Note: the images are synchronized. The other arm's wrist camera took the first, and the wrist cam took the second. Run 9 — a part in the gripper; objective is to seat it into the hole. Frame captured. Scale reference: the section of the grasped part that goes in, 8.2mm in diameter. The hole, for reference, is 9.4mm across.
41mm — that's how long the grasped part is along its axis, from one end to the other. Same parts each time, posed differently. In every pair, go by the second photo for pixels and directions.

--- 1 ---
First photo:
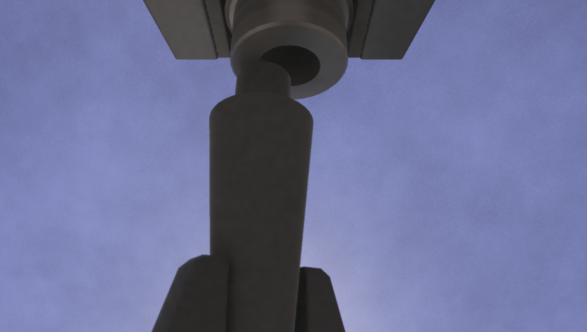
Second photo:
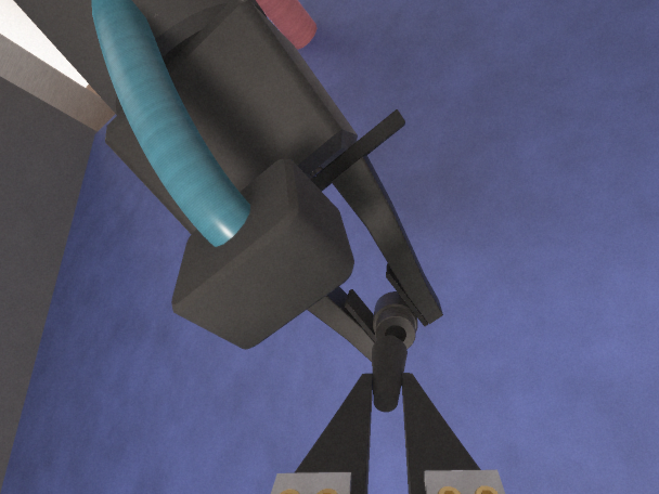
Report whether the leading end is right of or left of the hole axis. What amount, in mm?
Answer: Left, 2.3 mm
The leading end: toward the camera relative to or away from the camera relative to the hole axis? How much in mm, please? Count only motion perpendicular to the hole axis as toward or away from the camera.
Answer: Away, 3.4 mm
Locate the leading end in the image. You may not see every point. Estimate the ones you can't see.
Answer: [390, 343]
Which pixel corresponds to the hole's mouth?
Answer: [395, 335]

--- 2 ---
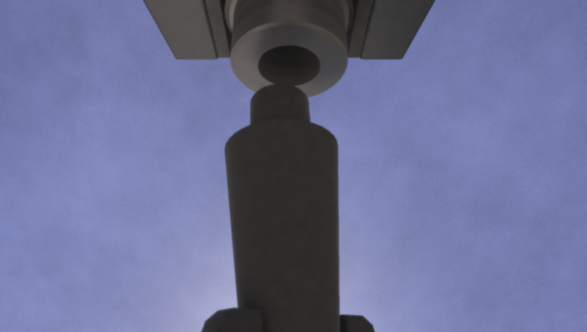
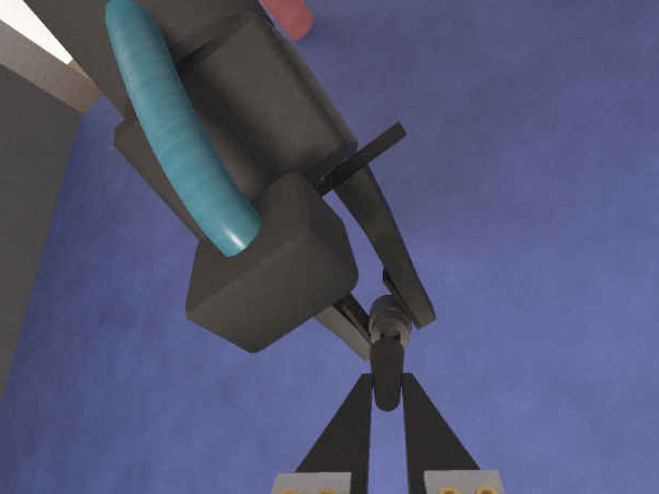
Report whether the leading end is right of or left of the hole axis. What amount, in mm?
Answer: Left, 1.6 mm
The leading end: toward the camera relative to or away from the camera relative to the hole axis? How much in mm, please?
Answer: 0.0 mm
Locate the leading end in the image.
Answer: [386, 345]
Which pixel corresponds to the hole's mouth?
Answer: [390, 337]

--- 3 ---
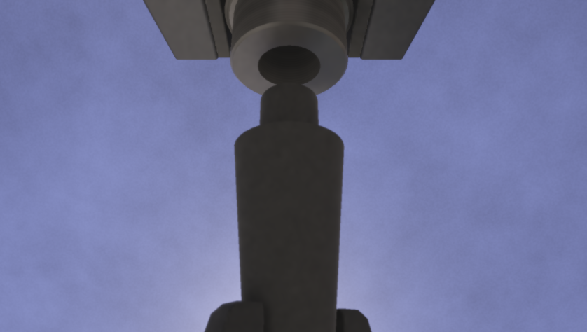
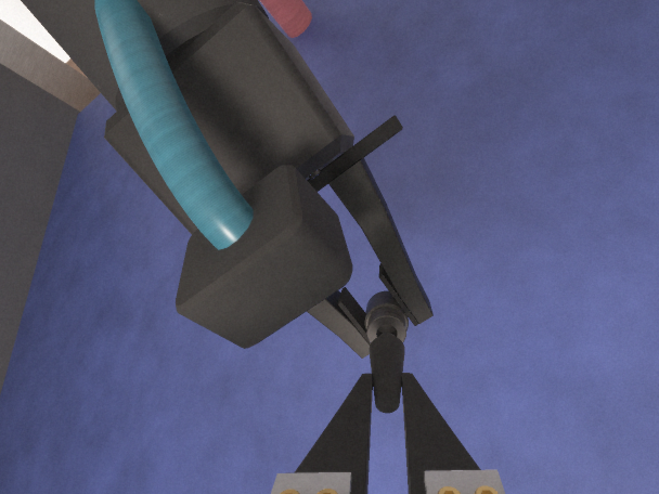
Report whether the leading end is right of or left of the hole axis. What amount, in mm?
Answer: 0.0 mm
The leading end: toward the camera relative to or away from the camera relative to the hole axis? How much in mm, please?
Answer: 0.0 mm
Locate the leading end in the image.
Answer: [386, 340]
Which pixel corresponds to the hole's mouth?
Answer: [386, 333]
